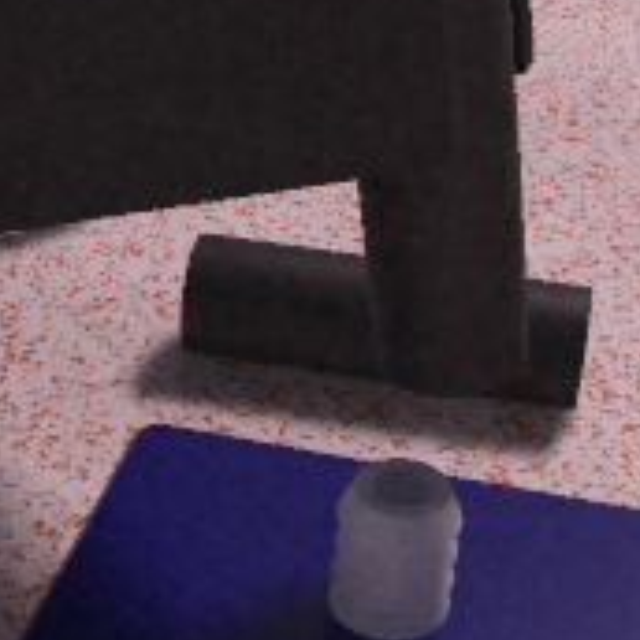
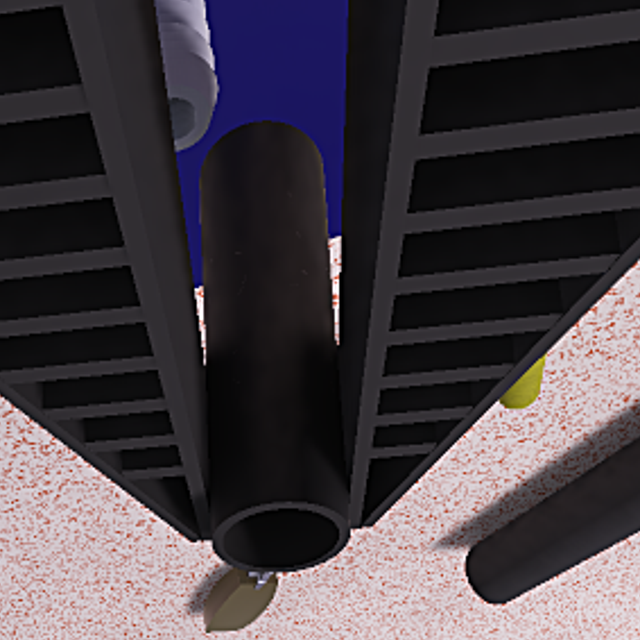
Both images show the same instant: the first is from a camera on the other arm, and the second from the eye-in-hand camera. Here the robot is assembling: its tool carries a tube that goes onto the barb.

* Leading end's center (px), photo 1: (452, 353)
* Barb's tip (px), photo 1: (403, 487)
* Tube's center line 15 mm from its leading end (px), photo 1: (442, 219)
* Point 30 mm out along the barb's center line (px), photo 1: (433, 208)
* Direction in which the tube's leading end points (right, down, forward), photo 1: [0.18, 0.84, 0.51]
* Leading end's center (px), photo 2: (261, 177)
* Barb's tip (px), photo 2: (172, 119)
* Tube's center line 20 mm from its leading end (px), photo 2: (268, 316)
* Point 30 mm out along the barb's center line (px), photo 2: (207, 344)
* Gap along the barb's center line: 10.0 mm
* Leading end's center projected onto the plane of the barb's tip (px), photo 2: (248, 104)
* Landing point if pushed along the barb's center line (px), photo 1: (441, 438)
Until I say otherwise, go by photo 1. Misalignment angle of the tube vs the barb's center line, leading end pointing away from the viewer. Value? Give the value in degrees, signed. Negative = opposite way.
3
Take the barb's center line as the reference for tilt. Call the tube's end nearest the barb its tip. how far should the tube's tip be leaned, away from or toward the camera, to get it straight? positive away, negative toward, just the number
-3°
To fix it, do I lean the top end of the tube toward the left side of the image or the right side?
Right side
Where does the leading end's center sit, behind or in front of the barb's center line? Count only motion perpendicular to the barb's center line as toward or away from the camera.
Behind
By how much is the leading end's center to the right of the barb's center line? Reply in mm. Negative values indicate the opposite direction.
3.2
